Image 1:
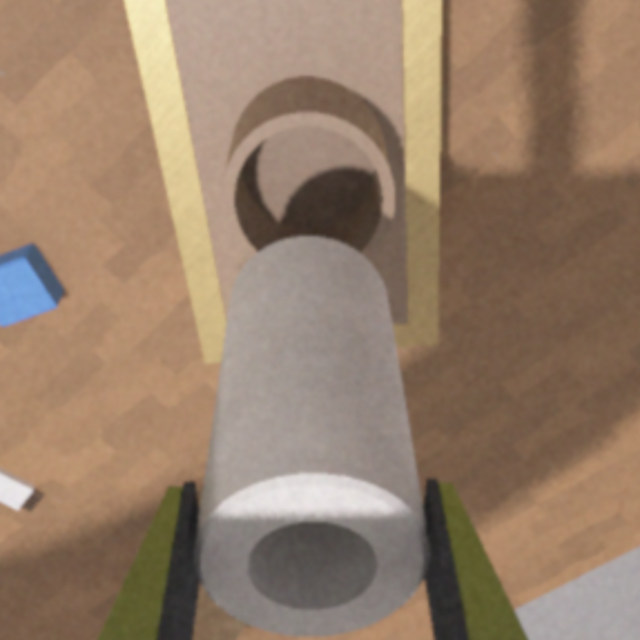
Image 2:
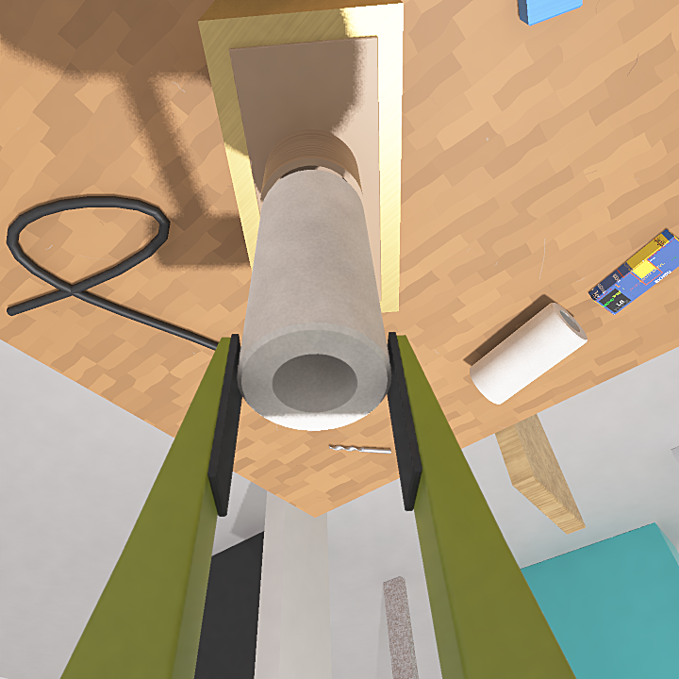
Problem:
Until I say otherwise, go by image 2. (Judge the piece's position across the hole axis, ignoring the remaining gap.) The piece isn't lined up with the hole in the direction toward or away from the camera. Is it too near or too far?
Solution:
Too near
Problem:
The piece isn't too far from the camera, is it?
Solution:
No, it isn't.
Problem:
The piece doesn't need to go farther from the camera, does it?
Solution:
Yes, it does.
